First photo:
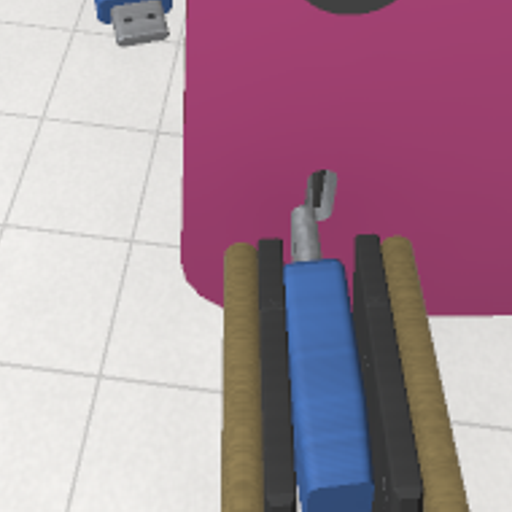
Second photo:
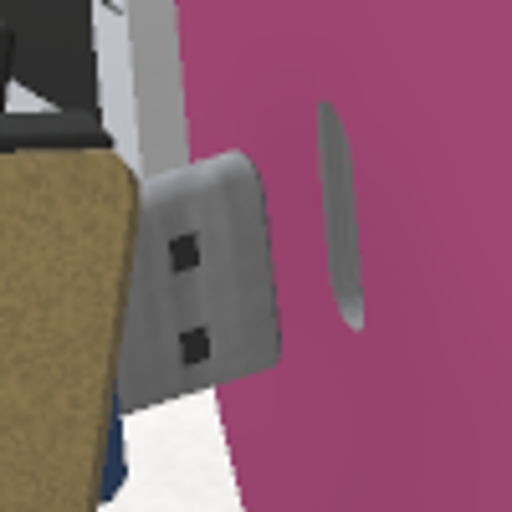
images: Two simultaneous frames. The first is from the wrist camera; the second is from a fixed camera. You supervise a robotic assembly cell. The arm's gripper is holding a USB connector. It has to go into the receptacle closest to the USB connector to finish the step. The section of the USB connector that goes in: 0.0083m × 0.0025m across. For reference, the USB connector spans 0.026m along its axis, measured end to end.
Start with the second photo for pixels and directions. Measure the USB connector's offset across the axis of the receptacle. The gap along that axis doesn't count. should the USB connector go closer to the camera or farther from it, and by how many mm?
closer to the camera, 2.6 mm

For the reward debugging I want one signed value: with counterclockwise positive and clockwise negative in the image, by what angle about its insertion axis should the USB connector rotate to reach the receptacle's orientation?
-4°

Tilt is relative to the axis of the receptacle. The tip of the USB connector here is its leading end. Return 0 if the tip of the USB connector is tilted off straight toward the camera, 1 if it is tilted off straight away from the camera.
1
